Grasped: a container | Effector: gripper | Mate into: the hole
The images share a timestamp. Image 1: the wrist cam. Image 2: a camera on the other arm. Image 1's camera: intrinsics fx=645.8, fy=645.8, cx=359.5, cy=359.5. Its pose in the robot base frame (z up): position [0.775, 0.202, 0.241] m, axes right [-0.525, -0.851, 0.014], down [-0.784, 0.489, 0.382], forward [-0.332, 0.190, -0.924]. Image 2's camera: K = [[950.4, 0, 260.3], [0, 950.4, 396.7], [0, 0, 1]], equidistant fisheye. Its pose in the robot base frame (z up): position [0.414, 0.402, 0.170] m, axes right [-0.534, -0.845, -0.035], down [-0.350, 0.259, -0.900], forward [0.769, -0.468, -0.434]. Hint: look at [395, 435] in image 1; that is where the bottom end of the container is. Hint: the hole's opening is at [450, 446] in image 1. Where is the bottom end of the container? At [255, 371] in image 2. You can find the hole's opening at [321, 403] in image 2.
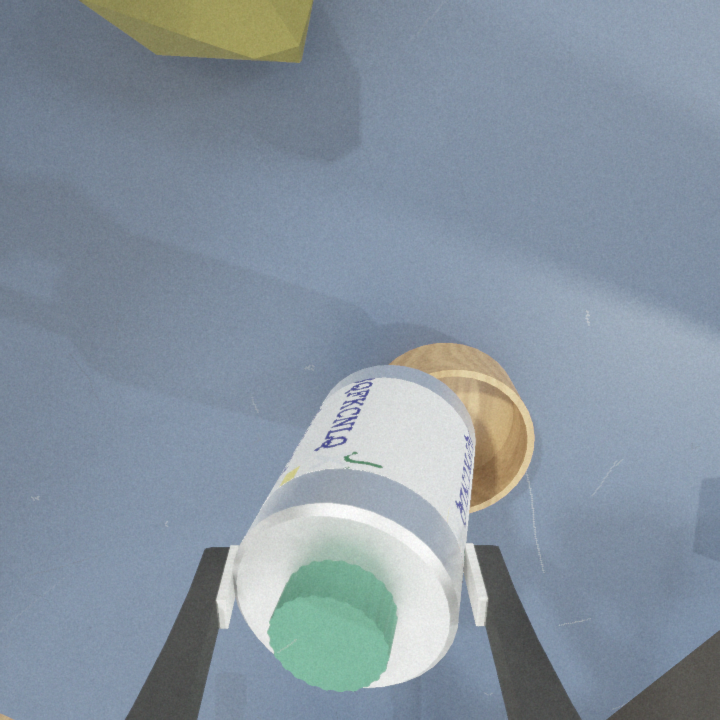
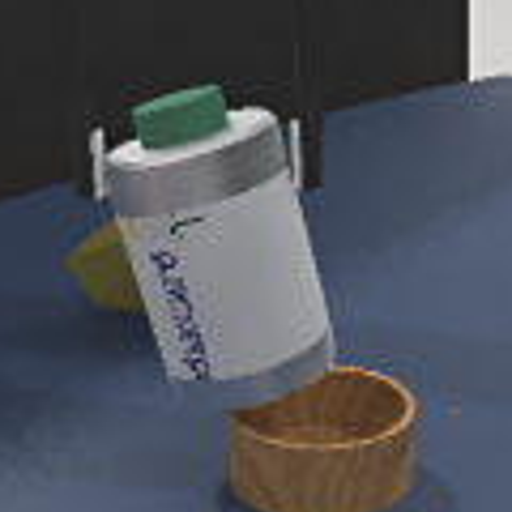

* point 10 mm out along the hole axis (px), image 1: [454, 460]
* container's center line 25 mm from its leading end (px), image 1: [383, 472]
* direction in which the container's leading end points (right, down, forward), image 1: [0.21, -0.39, 0.90]
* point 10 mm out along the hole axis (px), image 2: [320, 376]
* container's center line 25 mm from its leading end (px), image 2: [236, 306]
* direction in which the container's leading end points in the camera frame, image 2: [0.26, 0.86, 0.43]
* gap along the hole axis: 8.3 mm
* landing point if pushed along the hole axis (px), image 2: [256, 393]
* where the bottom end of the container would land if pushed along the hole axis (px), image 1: [394, 424]
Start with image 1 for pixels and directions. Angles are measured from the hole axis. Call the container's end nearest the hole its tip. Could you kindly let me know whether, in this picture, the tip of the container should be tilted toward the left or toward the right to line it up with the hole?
The tip should be tilted toward the left.
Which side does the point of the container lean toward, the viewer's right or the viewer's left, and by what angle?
The viewer's right, 13°
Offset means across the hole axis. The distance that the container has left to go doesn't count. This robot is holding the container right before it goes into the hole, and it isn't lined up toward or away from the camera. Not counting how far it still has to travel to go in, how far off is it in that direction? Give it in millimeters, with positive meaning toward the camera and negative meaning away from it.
+14.1 mm
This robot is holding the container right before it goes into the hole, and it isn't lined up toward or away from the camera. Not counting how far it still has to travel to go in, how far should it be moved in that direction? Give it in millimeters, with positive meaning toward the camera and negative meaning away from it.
-14.1 mm
